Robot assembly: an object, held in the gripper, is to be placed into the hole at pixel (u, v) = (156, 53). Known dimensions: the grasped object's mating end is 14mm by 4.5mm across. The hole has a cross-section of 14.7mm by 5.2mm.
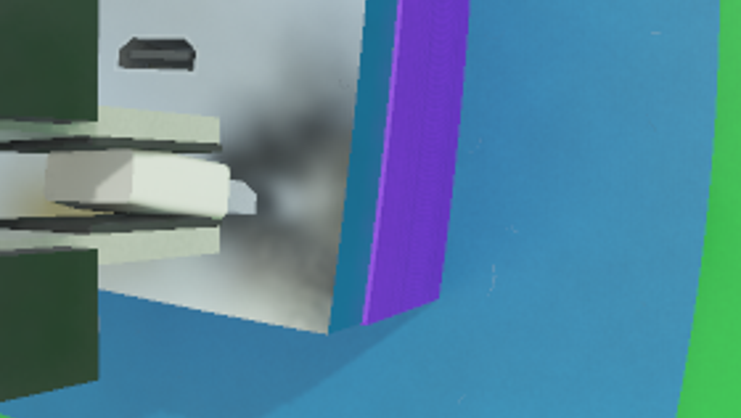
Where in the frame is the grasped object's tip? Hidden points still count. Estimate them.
(216, 197)
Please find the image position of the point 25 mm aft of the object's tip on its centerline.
(100, 178)
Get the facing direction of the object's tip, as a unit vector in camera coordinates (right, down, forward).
[0.57, 0.11, 0.81]
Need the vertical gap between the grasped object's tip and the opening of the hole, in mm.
3.7 mm
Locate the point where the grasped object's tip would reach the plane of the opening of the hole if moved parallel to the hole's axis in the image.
(228, 198)
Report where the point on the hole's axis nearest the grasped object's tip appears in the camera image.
(144, 49)
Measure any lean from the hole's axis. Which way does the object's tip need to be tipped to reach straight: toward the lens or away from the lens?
Away from the lens, by 8°.
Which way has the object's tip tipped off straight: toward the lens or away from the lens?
Toward the lens, by 8°.
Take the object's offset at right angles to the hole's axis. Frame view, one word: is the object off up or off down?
down
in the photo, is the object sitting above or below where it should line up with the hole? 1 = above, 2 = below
2
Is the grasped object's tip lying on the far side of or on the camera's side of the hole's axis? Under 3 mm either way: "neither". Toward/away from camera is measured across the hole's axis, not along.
Camera's side
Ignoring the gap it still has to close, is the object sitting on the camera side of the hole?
Yes
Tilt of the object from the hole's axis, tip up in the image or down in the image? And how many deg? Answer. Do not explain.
Down, 2°
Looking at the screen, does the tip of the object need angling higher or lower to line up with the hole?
Higher
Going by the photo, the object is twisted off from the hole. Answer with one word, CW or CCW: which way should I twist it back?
CW
